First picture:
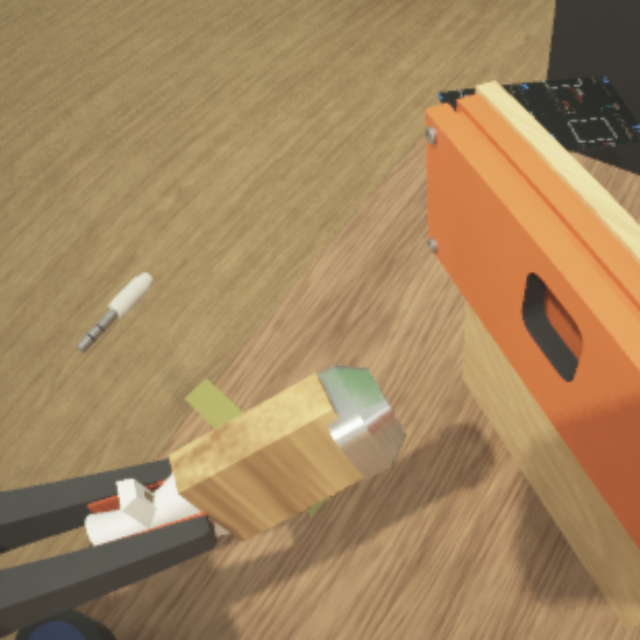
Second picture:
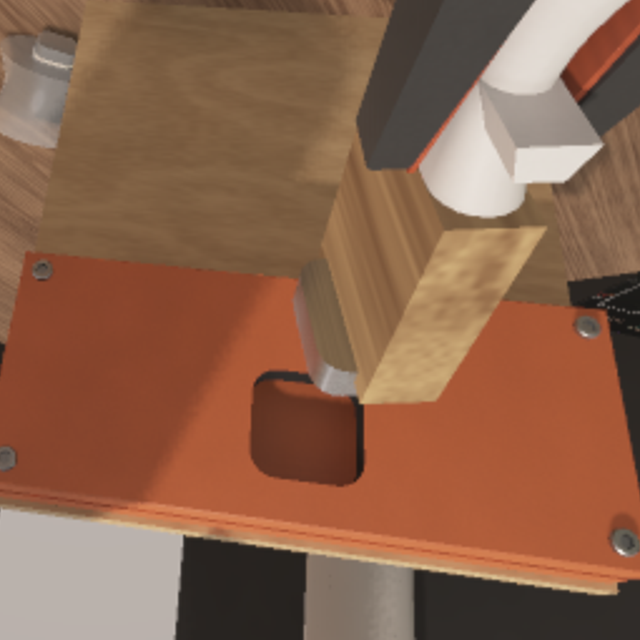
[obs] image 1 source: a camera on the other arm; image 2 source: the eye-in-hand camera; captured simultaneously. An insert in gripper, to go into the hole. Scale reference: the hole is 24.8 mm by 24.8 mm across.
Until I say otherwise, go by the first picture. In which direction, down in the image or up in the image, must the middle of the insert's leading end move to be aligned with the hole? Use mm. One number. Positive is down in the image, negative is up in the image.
0.3
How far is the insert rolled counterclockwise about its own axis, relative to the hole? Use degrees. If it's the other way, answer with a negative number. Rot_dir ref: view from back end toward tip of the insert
10
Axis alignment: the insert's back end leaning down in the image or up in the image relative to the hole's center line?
down
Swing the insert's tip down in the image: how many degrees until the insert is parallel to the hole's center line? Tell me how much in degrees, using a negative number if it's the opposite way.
6
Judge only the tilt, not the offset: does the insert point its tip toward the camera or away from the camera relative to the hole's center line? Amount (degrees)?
toward, 10°
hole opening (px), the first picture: [550, 328]
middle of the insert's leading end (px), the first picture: [387, 401]
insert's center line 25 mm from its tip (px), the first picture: [294, 453]
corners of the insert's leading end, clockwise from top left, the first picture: [365, 363], [385, 396], [409, 439], [389, 408]
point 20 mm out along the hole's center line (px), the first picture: [480, 360]
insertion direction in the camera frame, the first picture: [0.88, -0.36, 0.31]
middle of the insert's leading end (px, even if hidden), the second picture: [357, 355]
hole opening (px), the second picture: [307, 425]
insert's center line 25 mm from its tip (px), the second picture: [397, 265]
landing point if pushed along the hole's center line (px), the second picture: [308, 426]
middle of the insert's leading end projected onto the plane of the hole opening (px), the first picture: [549, 327]
